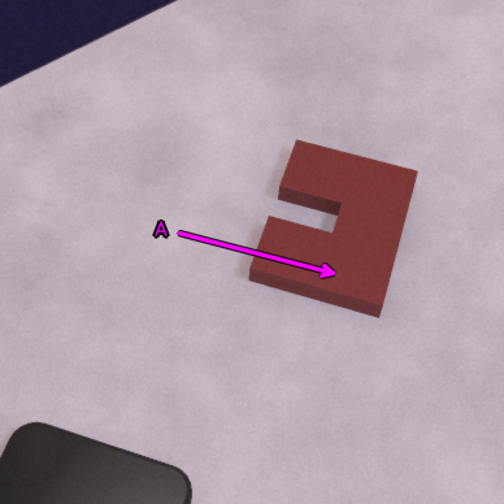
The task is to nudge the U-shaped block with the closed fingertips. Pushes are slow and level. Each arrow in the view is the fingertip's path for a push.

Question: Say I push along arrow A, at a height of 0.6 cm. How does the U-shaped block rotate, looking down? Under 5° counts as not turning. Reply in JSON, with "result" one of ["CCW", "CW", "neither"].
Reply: {"result": "CCW"}
